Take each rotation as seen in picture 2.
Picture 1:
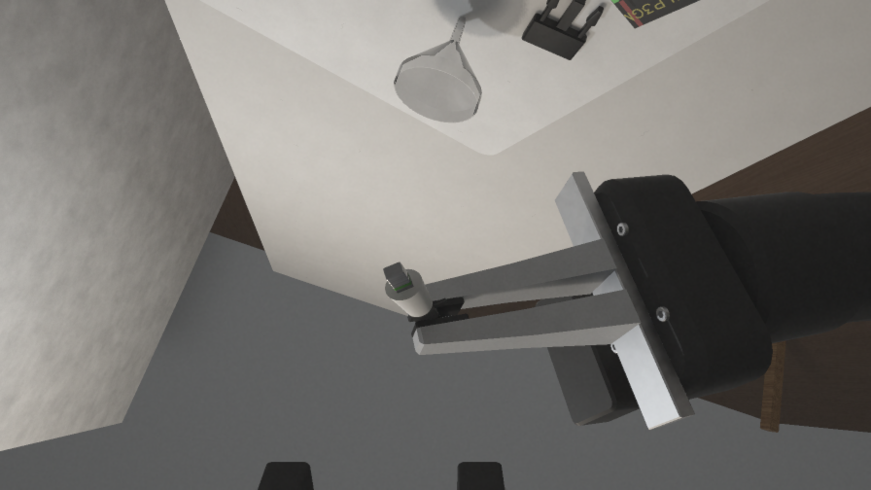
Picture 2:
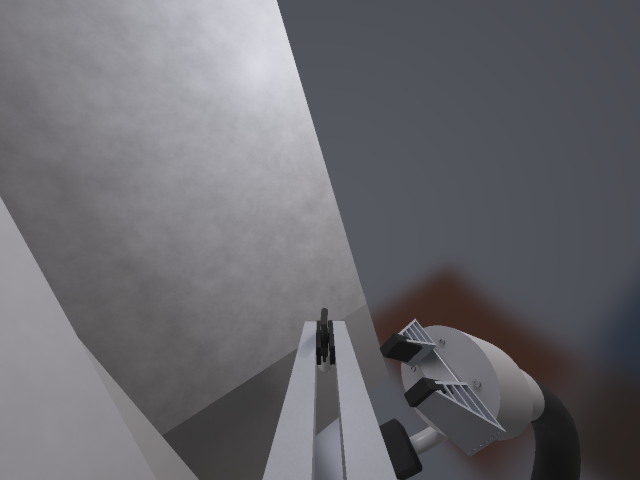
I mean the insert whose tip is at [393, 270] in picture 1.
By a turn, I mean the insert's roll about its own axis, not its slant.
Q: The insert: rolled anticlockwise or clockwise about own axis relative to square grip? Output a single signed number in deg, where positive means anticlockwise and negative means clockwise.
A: -6
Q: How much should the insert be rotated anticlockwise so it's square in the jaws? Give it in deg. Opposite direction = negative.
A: +6
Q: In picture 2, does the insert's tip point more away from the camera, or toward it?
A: away
